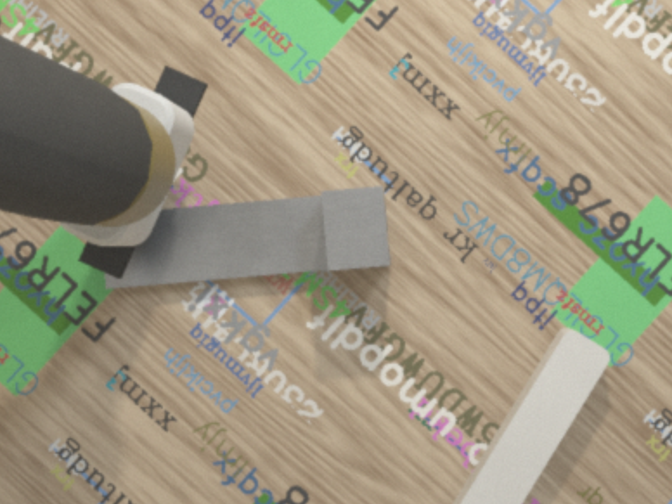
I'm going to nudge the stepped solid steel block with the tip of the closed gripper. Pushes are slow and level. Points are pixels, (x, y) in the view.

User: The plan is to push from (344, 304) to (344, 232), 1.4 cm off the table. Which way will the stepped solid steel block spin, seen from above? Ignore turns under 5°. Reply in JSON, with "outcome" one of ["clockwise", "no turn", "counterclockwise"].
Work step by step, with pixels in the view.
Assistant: In the view, it goes mostly up.
The center of mass is at (292, 235).
The push's line passes right of the center of mass.
Pushing up, right of the center of mass, turns it counterclockwise.
Answer: {"outcome": "counterclockwise"}
